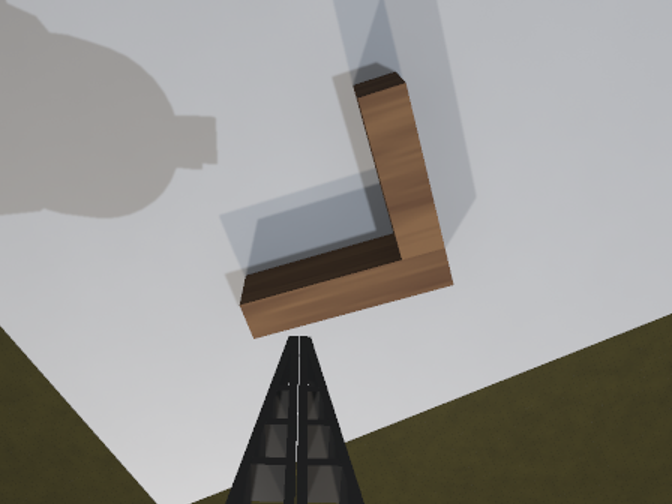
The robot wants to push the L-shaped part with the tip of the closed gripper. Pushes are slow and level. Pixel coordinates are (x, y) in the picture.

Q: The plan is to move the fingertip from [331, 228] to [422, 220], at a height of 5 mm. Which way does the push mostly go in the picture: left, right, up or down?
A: right

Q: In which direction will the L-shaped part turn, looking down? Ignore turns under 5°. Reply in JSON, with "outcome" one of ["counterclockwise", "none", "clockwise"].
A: {"outcome": "none"}
